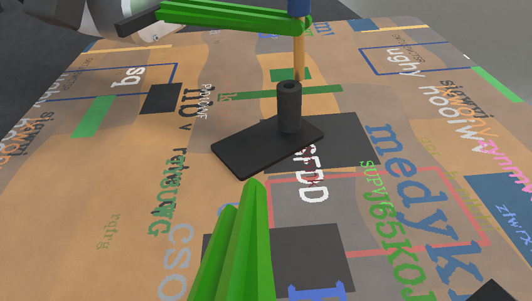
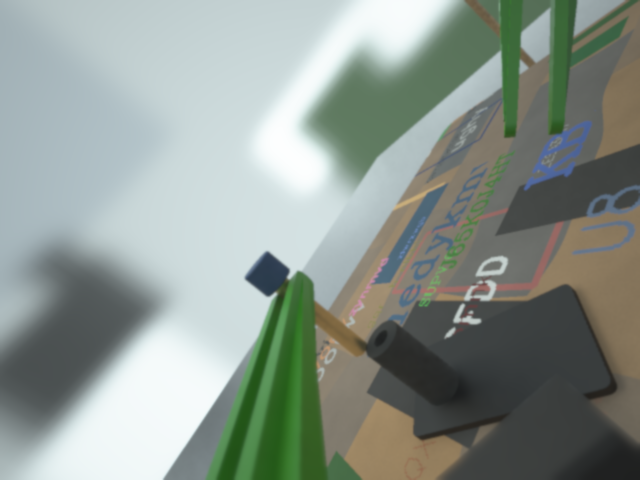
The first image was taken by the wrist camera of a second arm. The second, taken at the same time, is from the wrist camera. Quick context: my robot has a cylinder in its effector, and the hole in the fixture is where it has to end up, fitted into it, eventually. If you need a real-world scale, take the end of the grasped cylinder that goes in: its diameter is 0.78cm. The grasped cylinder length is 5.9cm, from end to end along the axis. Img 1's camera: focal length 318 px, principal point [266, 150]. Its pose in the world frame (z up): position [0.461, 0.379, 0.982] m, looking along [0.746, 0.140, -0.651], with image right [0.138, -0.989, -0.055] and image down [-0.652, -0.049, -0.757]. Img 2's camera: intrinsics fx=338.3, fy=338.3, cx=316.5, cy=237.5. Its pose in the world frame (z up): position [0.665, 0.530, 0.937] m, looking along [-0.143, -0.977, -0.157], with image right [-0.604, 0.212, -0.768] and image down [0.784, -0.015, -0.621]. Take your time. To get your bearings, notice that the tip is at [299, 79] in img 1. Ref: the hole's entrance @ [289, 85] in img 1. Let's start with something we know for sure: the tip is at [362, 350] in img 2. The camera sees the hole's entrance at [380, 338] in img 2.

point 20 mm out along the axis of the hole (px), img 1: [288, 59]
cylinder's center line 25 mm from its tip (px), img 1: [299, 46]
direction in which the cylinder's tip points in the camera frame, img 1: [0.08, 0.74, 0.67]
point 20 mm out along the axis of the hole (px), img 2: [344, 310]
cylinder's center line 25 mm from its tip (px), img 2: [319, 315]
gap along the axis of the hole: 0.2 mm
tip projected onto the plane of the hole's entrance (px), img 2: [362, 351]
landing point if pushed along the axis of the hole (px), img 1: [299, 80]

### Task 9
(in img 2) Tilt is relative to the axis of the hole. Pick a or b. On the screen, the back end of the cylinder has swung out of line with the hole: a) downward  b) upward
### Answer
b

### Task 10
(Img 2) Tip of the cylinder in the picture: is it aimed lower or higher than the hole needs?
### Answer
lower

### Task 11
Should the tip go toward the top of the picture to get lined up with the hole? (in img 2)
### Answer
yes

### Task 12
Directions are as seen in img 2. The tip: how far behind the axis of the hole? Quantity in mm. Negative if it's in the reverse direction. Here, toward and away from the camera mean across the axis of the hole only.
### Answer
6.7

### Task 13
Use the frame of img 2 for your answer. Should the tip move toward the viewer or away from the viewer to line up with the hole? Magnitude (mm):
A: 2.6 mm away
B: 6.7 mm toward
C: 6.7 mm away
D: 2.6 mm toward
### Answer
B
